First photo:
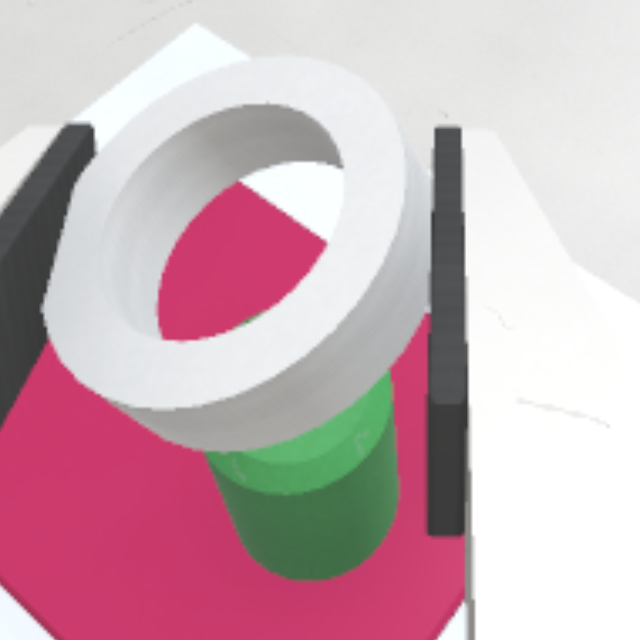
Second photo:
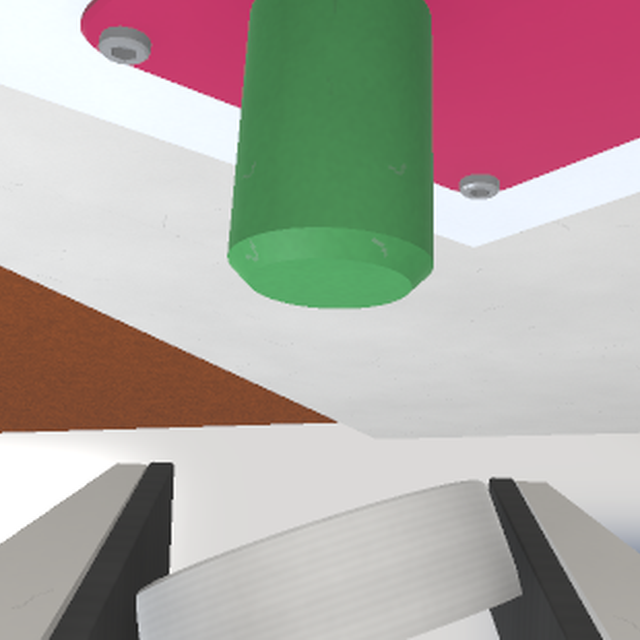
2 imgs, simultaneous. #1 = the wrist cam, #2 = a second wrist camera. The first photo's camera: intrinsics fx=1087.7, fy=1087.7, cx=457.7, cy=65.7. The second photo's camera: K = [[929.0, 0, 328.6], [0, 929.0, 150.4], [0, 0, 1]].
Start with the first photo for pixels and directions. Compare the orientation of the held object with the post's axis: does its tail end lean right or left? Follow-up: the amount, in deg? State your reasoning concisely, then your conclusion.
Leading end at [269, 267]
10 mm back along its center line: [209, 203]
If it were straight, that would be at [254, 196]
The difference has a component of 45.5 px left
At about 14.17 px/mm, that's 45.5 / 14.17 = 3.2 mm
Its tail end leans asin(3.2 / 10) = 19° that way, so its leading end points right
Answer: 19° left
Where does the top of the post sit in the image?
[290, 384]
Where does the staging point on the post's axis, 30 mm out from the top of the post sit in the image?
[250, 207]
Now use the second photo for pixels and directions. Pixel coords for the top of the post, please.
[329, 285]
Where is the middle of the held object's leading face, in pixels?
[313, 539]
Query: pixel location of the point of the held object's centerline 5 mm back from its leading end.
[331, 604]
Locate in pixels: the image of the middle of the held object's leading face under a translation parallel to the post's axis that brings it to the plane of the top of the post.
[324, 285]
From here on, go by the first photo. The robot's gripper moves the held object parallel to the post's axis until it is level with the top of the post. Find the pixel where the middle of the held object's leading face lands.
[295, 384]
